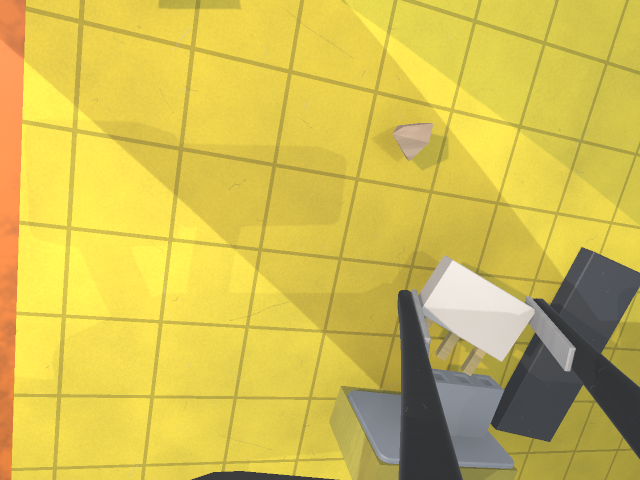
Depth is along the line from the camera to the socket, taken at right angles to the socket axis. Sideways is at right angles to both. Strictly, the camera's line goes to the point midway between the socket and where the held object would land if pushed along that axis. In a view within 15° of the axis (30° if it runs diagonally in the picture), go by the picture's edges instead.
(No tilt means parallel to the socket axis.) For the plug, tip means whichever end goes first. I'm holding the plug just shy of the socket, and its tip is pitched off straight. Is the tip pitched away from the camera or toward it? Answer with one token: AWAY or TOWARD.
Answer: TOWARD
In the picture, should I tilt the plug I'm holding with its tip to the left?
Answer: No
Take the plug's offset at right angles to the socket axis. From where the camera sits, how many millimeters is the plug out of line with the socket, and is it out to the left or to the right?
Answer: 11.2 mm, to the left
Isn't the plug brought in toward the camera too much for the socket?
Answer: Yes
